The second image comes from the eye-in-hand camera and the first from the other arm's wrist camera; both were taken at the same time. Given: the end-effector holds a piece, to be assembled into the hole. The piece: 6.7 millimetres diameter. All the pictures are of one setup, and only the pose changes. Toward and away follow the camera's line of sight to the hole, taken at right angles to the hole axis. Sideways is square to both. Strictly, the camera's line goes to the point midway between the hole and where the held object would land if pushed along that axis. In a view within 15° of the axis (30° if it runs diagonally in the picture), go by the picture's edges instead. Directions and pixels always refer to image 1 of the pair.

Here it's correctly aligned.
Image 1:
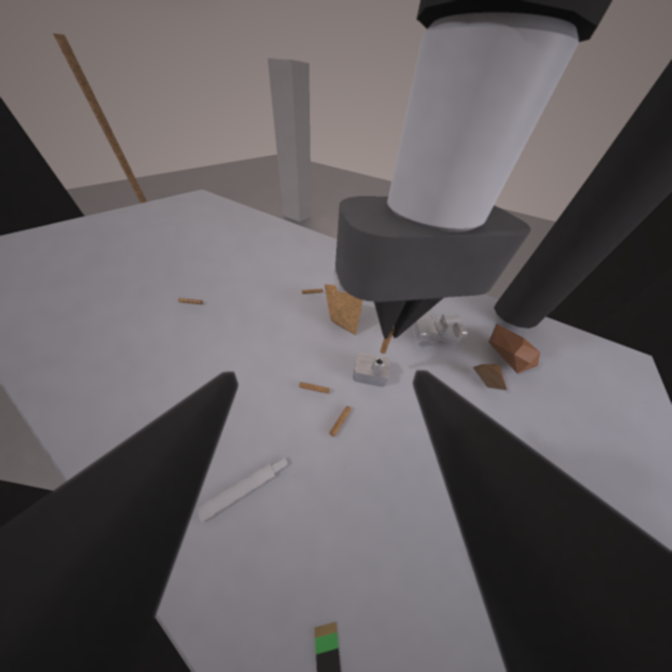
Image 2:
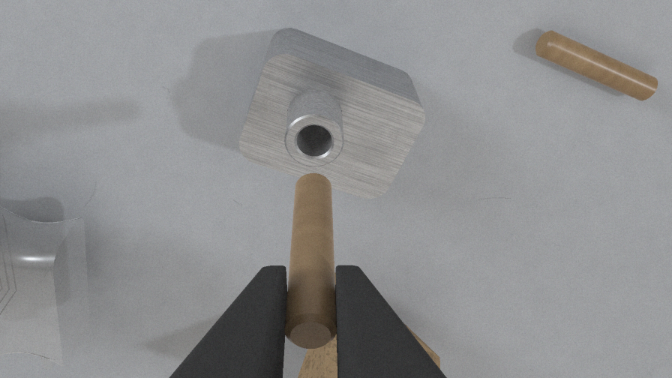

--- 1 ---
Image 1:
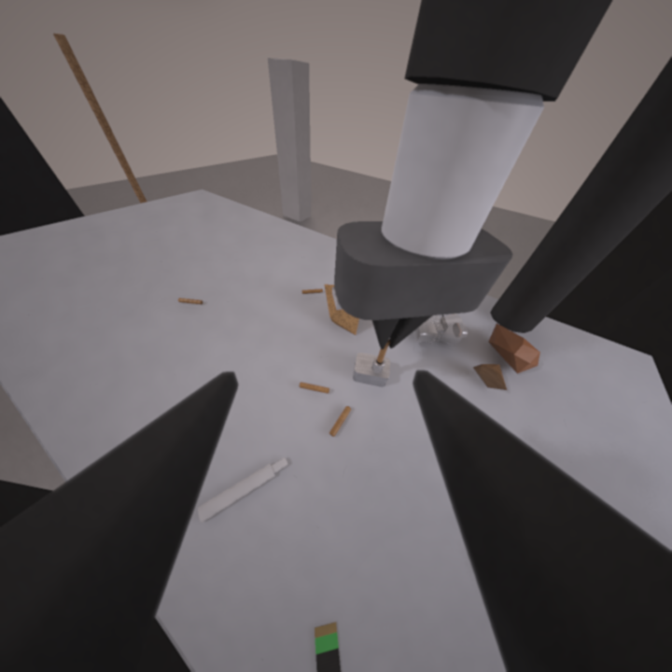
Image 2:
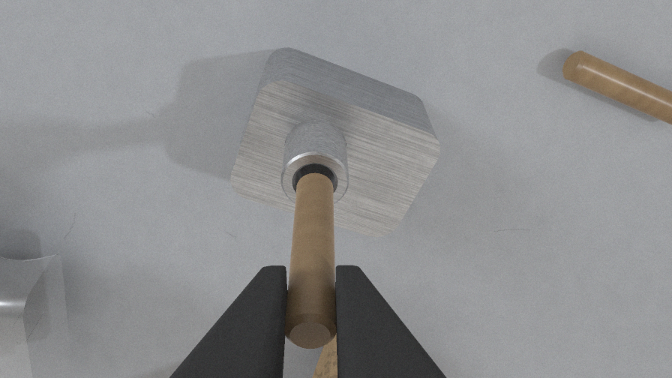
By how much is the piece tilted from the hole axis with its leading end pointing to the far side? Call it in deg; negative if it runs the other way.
0
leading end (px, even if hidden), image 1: (379, 360)
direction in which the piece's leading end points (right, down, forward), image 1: [-0.08, 0.67, 0.74]
